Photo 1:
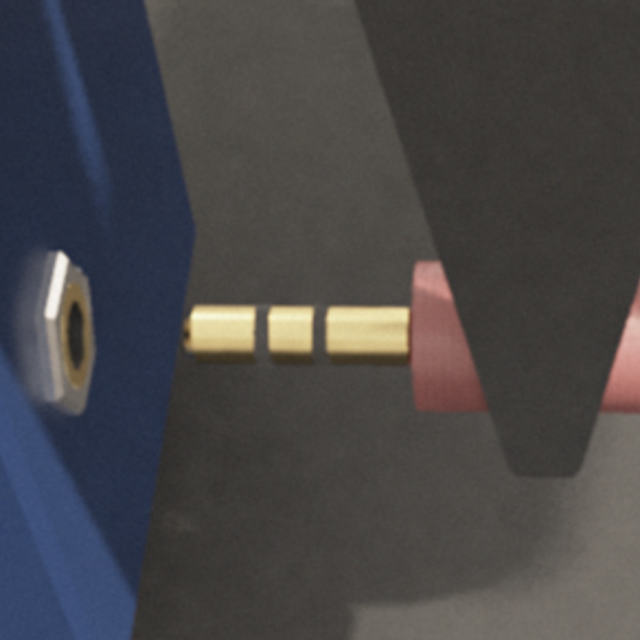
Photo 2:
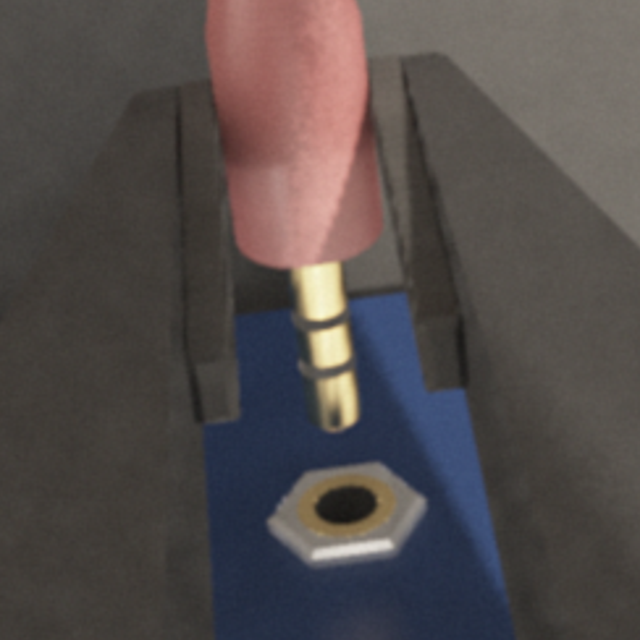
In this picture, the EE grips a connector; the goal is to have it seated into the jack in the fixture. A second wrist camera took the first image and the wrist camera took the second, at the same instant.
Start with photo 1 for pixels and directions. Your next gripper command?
It's lined up and straight, so push it straight in.
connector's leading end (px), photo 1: [188, 334]
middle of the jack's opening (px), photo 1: [75, 335]
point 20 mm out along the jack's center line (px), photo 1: [402, 339]
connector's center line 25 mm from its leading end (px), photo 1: [598, 339]
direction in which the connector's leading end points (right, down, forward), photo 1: [-1.00, -0.01, 0.01]
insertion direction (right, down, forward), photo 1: [-1.00, -0.01, 0.01]
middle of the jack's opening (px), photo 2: [346, 505]
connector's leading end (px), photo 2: [334, 419]
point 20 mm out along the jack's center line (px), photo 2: [311, 240]
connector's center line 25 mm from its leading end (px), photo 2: [288, 67]
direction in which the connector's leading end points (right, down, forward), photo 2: [0.10, 0.90, 0.43]
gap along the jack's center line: 7 mm
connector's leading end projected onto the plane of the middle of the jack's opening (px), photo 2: [346, 507]
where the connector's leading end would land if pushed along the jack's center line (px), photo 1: [75, 333]
